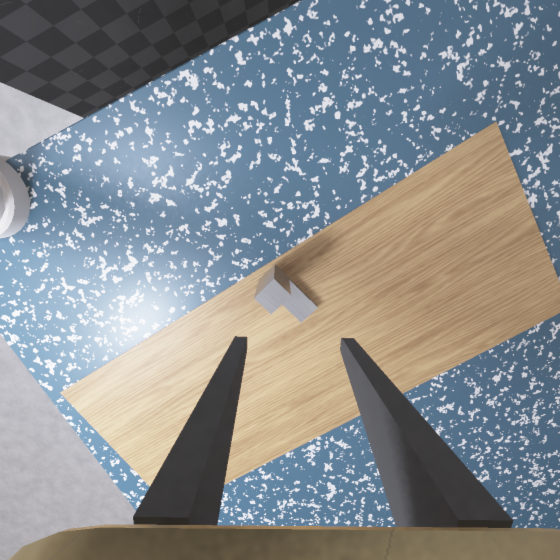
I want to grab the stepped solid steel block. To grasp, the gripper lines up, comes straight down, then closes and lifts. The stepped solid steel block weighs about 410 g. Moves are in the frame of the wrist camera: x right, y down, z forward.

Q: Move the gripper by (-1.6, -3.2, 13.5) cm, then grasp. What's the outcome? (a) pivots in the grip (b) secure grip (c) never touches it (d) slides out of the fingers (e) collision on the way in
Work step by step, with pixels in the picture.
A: Open fingertips: (246, 284) and (298, 284)
Their height above the table: 3.5 cm
Way in: clear.
The fingers overlap it by 3.2 cm from their tips.
Width at the pads: 3.4 cm
Once gripped, the pads press on it head-on.
Weight: about 410 g
Center of mass: (278, 290), 1.0 cm horizontally from the middle of where it's gripped
The pads can hold that.
Answer: b

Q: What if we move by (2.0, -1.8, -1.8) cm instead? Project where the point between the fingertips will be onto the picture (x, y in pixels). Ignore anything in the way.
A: (333, 316)

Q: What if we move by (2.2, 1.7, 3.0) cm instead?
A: (324, 359)
